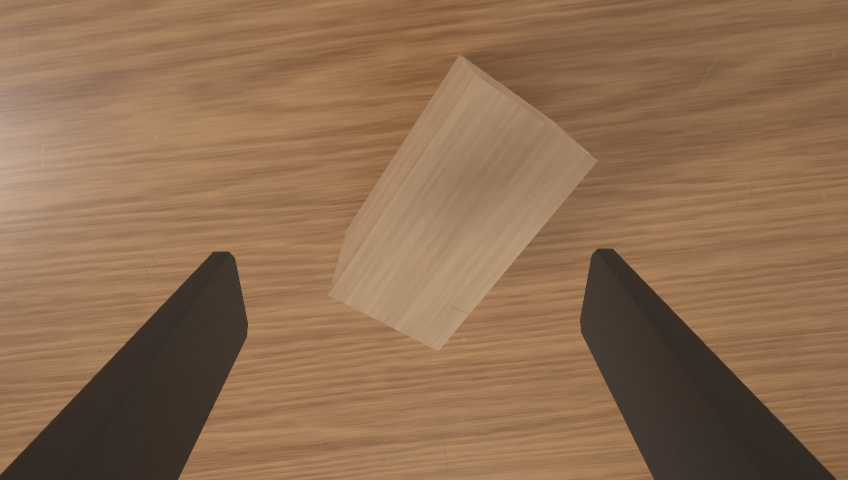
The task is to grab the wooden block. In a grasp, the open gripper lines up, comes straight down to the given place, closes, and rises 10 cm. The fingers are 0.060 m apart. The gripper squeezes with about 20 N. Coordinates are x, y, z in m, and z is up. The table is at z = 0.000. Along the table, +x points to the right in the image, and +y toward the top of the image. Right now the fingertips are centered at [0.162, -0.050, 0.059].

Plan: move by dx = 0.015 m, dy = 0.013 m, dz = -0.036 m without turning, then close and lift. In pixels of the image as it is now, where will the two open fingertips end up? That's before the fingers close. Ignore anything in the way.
[347, 158] and [607, 157]

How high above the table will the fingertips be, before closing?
0.023 m

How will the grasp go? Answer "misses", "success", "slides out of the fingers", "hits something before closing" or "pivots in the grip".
success

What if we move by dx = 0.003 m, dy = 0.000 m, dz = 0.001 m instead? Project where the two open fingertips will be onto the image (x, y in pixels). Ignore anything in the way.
[255, 294] and [601, 291]

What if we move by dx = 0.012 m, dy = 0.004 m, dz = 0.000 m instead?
[309, 269] and [659, 266]
